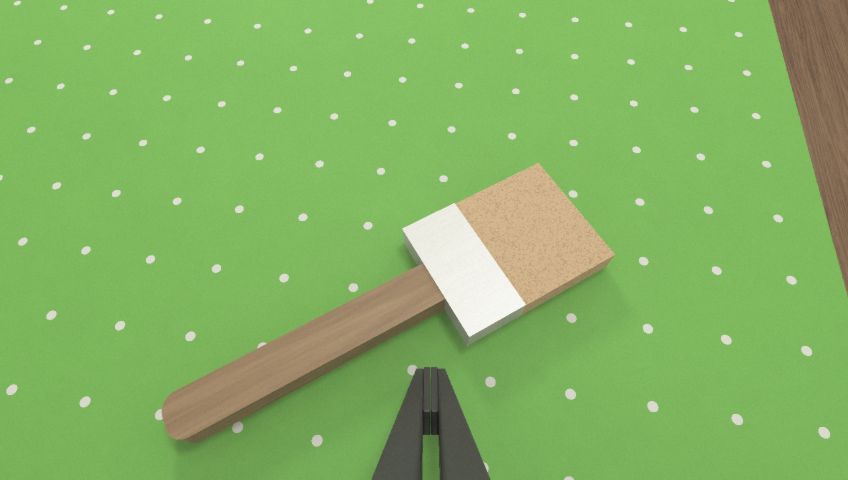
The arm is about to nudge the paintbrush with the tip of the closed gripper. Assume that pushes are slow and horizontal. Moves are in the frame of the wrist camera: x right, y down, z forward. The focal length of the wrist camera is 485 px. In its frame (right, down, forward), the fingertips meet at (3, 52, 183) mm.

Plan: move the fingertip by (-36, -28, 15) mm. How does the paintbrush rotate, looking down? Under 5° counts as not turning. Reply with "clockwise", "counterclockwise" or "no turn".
clockwise
